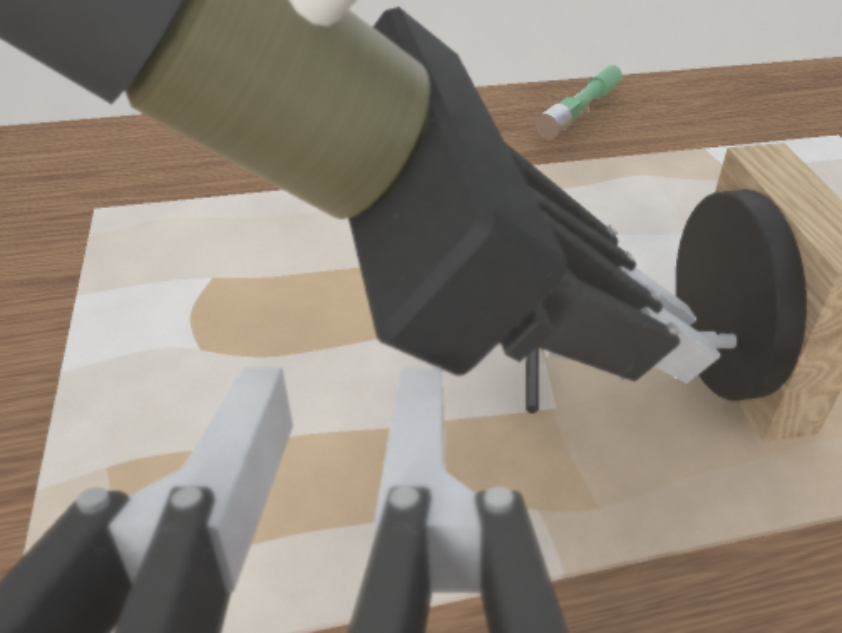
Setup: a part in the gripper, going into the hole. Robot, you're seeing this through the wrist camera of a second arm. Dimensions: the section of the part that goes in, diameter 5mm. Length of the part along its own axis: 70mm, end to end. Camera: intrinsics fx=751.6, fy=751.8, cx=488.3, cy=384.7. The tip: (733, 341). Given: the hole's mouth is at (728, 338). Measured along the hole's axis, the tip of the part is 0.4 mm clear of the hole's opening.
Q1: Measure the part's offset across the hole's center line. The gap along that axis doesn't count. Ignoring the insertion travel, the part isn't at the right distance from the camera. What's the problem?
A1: It's too close to the camera.
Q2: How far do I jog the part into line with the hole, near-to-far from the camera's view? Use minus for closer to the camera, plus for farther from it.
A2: +4.9 mm
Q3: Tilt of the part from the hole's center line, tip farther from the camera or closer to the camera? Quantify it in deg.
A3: Hard to tell from this view: somewhere between 25 degrees closer and 7 degrees farther. I'd look again from closer, or from another side.
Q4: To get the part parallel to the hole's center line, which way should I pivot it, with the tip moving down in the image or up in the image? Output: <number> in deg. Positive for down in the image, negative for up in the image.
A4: -6
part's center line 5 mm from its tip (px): (720, 341)
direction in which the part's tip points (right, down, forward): [0.99, -0.03, 0.14]
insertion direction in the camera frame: [0.98, -0.13, 0.17]
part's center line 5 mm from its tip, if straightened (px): (721, 342)
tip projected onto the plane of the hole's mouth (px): (734, 340)
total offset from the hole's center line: 5.0 mm
